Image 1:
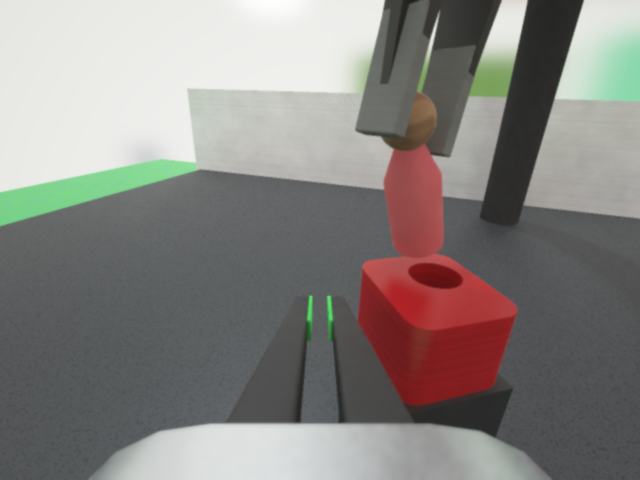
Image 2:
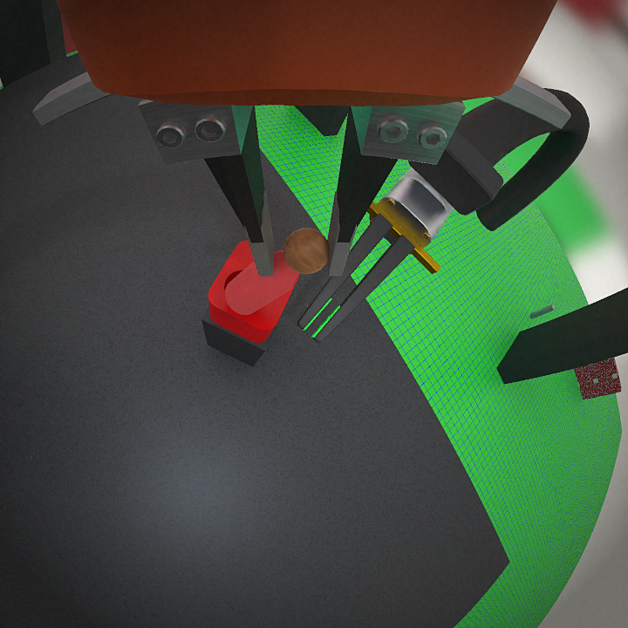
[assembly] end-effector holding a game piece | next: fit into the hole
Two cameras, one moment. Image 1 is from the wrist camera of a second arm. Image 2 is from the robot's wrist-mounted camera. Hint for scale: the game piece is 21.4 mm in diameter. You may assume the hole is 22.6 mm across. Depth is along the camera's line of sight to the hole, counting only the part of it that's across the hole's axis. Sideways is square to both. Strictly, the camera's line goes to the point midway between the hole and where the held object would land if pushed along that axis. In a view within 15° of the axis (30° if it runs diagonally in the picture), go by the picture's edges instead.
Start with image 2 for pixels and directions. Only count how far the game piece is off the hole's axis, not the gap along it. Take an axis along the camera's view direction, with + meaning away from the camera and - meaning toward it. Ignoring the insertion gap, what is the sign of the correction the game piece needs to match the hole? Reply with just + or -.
+
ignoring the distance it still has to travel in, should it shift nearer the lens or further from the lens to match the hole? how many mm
further from the lens, 11.2 mm
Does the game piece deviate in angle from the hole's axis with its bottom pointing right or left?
Left
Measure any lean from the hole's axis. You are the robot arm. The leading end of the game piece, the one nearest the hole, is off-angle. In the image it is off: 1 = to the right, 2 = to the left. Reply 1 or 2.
2
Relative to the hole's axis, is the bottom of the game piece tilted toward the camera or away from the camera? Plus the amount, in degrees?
5.7° toward
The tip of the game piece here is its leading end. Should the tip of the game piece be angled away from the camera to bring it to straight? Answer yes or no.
yes
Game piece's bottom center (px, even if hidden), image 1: (417, 241)
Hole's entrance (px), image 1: (434, 274)
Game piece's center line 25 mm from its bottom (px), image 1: (413, 195)
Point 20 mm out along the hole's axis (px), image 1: (443, 231)
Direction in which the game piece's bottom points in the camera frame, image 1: [0.26, 0.73, 0.63]
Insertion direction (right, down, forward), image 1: [-0.03, 0.92, 0.40]
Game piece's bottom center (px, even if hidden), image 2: (242, 296)
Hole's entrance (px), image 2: (242, 286)
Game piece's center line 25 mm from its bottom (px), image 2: (266, 279)
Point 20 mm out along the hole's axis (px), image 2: (245, 271)
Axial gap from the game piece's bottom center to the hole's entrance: 11.5 mm
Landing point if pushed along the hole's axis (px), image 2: (240, 304)
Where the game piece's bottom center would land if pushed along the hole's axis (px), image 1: (414, 264)
